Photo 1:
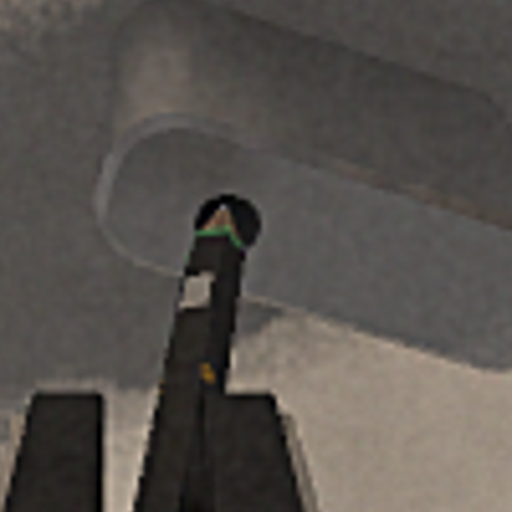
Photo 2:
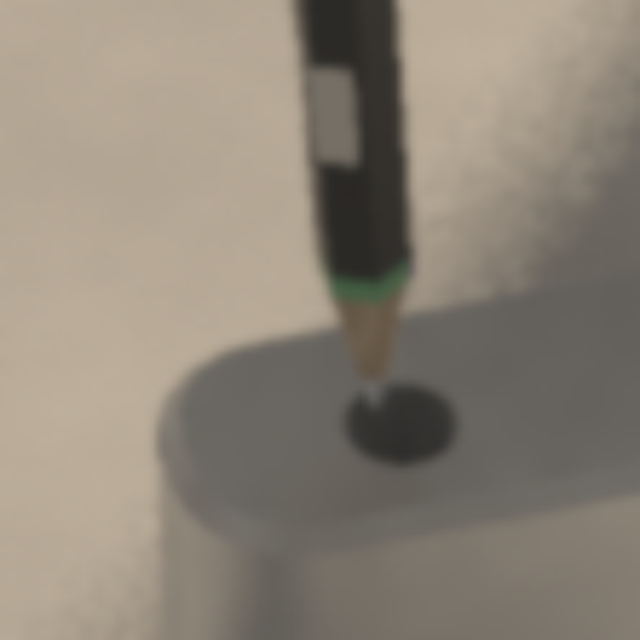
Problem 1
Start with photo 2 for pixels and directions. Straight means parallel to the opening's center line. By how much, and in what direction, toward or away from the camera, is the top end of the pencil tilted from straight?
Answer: 3° toward the camera

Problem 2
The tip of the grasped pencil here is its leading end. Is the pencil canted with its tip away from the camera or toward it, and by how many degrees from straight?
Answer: Tip away from the camera, 3°

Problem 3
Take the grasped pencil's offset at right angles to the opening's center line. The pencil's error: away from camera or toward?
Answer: Away from the camera.

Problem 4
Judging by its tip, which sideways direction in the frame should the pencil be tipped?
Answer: Left

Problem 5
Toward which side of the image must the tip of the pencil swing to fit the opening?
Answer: Left

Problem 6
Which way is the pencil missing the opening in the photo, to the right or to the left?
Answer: It's missing it to the left.

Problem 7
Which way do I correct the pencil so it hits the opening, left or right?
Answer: right

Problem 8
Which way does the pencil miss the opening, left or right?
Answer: left
